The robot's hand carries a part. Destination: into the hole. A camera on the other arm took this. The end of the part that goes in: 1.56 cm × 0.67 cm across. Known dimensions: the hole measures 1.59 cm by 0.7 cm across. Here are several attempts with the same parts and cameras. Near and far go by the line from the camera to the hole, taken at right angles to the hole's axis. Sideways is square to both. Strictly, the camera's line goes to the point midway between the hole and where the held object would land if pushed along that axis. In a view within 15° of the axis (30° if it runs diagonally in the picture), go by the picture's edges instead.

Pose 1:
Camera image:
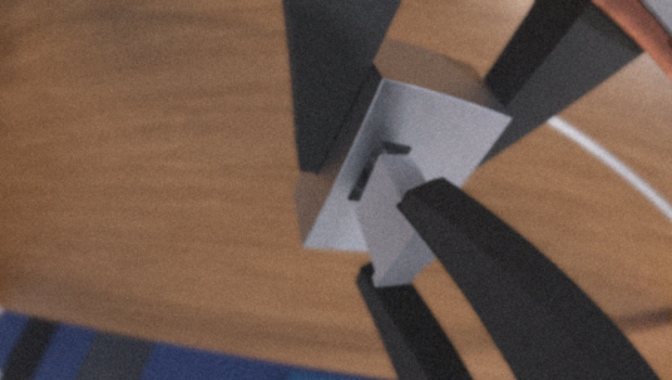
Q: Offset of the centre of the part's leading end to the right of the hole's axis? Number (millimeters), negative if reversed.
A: 0.1

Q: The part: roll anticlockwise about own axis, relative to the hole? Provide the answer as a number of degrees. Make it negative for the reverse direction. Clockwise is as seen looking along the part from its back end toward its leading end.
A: 6

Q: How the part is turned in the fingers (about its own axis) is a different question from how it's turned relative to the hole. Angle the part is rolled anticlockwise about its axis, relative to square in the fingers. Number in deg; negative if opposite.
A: 0

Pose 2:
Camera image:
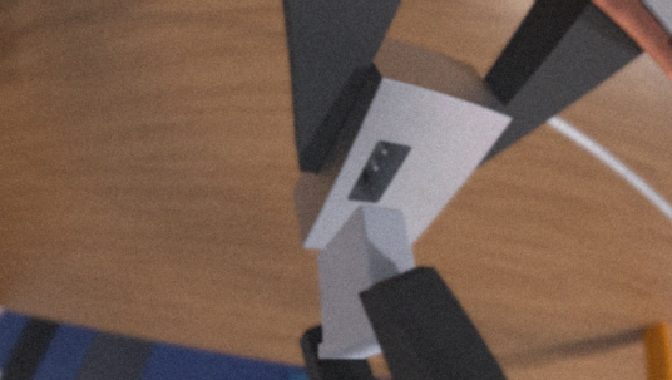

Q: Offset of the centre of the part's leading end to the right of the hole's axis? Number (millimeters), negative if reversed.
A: -6.0

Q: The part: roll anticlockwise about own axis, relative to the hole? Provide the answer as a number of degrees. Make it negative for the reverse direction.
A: 0

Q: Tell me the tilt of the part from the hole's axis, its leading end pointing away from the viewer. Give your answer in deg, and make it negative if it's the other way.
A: -6

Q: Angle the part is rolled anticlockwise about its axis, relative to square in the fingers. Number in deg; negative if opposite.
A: 0

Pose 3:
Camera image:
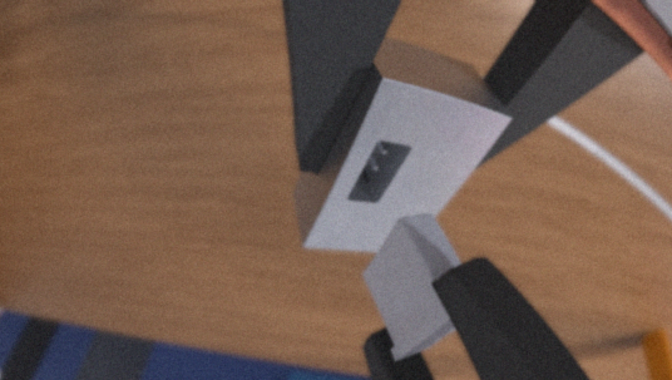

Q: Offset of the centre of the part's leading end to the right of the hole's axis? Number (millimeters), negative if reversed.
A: -1.0

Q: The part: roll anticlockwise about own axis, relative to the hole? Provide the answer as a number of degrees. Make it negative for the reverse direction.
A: 3

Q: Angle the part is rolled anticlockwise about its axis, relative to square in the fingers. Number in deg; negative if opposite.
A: 3

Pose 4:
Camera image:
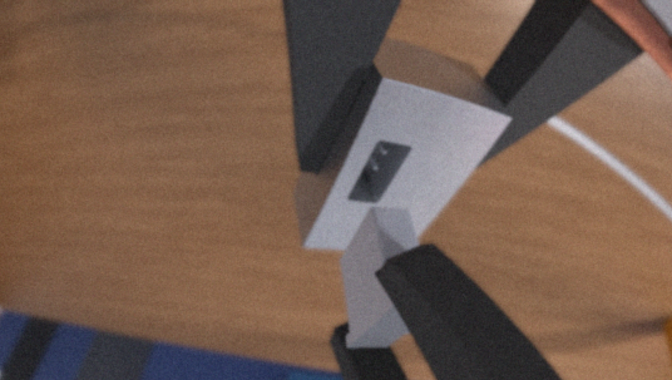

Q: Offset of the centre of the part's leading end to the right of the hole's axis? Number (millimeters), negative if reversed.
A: -4.2

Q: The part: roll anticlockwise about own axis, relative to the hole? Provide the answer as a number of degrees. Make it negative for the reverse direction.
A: 4

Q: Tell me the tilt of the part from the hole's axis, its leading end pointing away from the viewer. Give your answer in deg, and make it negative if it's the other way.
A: -1

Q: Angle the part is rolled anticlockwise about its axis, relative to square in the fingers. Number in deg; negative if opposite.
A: 0

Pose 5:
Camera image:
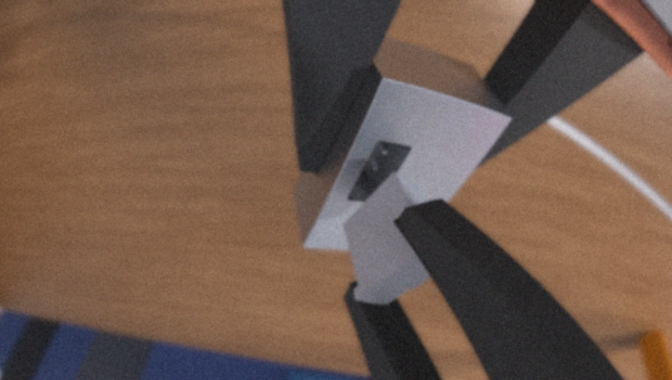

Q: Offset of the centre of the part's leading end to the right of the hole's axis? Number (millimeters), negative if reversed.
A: -1.5

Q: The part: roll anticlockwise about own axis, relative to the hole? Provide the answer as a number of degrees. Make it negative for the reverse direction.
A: -16

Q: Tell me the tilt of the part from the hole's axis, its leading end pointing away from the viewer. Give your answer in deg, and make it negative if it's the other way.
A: 2

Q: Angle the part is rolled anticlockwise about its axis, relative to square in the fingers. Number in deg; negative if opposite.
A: -16

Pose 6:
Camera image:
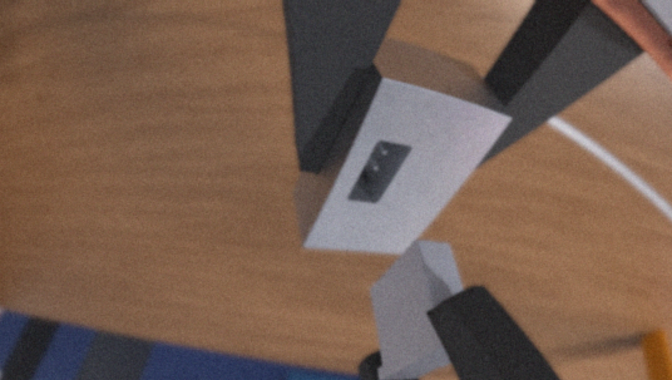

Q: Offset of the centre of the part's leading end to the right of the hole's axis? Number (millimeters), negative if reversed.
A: 0.0

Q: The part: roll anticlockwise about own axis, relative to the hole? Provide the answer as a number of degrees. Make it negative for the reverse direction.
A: 0

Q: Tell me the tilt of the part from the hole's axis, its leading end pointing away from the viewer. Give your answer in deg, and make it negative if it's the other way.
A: 0

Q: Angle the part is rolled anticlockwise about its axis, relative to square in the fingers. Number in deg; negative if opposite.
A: 0

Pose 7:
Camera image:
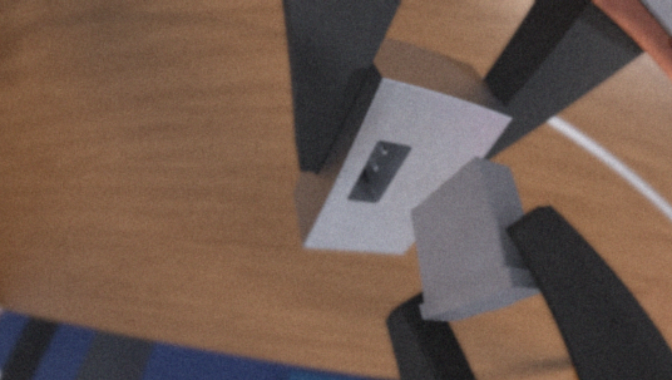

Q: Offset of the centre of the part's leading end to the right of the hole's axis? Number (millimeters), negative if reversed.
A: 10.9

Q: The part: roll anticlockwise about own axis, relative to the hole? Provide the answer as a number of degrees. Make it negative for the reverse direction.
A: -1

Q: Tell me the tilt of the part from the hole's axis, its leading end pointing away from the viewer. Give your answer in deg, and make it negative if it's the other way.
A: -8

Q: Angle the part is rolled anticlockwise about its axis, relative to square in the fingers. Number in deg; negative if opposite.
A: 11

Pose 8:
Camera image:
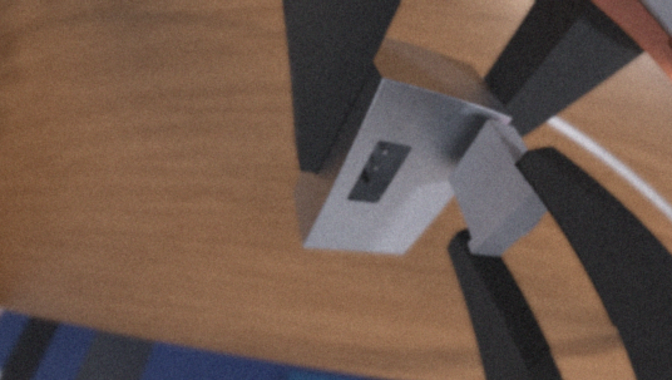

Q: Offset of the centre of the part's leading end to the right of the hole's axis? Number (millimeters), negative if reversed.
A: 19.3

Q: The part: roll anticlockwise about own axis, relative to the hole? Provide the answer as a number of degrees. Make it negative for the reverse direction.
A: 2

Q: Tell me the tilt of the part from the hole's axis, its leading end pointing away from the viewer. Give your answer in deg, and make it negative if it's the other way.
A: 0

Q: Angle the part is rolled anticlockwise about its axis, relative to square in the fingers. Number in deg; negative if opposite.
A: 0
